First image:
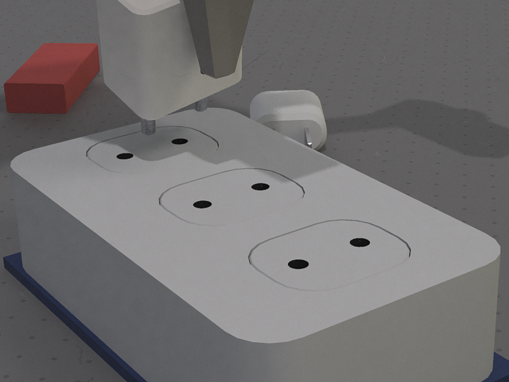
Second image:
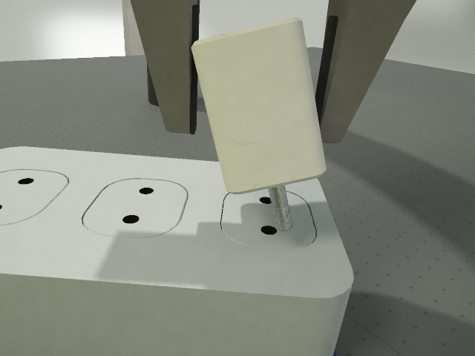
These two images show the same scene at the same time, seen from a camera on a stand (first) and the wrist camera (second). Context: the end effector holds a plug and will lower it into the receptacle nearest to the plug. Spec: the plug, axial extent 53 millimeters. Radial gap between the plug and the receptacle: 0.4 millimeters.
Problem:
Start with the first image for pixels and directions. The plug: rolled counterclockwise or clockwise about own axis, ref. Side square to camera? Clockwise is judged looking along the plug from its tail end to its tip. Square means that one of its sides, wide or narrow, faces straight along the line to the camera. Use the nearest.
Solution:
Counterclockwise
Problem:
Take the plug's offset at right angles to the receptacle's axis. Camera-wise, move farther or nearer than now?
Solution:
Nearer
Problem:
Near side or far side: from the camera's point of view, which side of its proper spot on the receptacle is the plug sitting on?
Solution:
Far side
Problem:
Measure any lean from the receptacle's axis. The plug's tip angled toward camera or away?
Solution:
away
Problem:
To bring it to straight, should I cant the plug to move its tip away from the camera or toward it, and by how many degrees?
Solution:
Tip toward the camera, 19°
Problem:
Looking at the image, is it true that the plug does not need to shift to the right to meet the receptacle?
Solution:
Yes
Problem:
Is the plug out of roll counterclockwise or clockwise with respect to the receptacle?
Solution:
Counterclockwise
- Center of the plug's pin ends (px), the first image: (174, 119)
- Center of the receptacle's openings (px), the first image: (152, 148)
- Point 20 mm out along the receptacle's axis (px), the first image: (148, 85)
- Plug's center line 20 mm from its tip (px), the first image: (172, 67)
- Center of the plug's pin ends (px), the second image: (281, 215)
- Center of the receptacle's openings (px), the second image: (267, 214)
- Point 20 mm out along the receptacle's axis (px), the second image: (274, 159)
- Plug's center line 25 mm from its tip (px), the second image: (265, 136)
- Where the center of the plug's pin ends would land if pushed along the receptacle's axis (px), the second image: (279, 232)
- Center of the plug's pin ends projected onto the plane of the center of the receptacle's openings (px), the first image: (176, 138)
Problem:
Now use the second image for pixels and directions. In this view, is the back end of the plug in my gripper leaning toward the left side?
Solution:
Yes
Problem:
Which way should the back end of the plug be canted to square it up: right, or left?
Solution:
It should be canted right.
